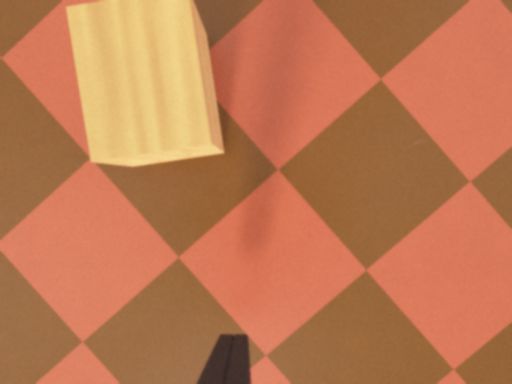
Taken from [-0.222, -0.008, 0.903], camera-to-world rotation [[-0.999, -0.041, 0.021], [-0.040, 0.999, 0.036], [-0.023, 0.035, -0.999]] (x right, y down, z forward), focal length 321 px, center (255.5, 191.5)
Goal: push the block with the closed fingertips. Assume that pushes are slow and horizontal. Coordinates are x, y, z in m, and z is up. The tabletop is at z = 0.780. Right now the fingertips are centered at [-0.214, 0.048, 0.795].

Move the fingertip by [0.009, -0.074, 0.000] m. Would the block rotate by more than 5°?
Yes

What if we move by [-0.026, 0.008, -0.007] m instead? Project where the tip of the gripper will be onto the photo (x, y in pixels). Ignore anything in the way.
[306, 358]

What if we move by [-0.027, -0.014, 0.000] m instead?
[316, 309]

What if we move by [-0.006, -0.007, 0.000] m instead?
[253, 325]

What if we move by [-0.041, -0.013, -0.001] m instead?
[356, 312]
